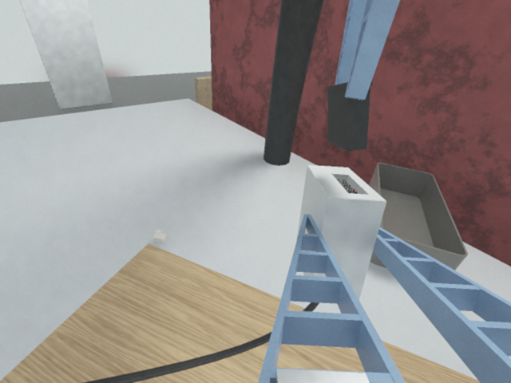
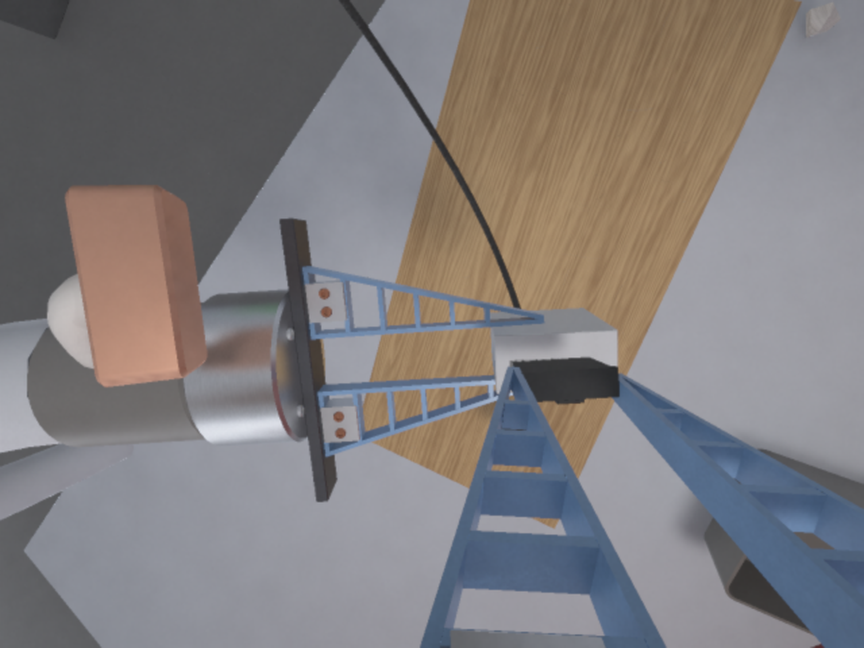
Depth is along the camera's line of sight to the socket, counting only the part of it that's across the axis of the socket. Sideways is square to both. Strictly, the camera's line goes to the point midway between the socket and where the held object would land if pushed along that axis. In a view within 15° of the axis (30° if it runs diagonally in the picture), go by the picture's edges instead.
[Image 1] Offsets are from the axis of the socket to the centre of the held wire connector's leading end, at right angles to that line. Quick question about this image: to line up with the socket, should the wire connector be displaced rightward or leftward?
It should be displaced rightward.

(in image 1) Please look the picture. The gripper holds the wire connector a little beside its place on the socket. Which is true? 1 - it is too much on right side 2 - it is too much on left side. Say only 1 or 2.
2

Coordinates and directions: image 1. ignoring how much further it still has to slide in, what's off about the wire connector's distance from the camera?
it's too close

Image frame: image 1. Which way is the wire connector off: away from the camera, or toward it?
toward

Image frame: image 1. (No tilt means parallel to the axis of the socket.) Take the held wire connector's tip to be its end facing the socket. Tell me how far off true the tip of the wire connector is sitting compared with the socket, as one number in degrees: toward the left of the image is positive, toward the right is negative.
-9°

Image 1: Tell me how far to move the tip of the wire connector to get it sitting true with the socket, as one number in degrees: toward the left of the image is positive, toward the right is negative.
9°
